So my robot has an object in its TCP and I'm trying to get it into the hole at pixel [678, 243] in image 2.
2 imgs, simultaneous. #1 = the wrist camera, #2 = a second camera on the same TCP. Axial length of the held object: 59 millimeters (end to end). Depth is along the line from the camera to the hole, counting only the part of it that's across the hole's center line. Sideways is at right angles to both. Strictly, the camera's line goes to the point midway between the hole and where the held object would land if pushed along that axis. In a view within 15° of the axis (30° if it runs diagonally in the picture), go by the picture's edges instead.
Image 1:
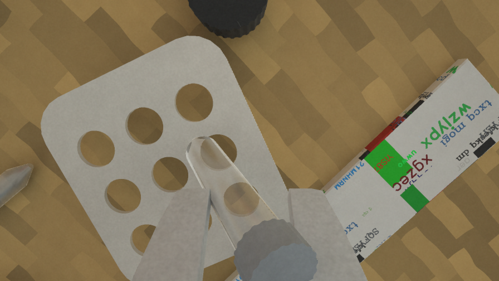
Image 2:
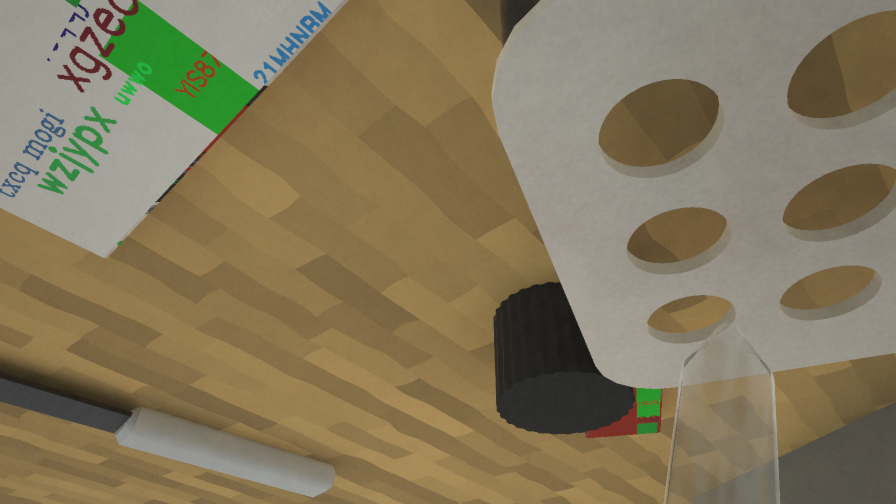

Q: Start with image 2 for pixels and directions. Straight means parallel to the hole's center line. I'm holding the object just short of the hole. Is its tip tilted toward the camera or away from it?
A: Away from the camera.

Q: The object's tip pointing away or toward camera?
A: away

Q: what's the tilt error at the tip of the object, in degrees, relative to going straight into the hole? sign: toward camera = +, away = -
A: -22°

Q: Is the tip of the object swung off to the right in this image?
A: Yes.

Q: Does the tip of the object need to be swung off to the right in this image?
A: No.

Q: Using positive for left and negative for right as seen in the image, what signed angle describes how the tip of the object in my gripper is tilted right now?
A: -13°

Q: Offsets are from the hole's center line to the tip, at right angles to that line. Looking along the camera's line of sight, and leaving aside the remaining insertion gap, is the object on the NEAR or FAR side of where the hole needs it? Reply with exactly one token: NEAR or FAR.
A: FAR

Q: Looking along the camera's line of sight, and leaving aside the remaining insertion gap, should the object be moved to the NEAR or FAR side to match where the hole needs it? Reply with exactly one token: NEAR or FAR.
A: NEAR

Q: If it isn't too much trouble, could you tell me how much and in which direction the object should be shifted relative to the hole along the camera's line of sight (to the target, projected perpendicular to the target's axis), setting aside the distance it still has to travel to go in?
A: 8.1 mm toward the camera

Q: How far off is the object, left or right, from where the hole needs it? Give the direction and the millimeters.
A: 2.3 mm right
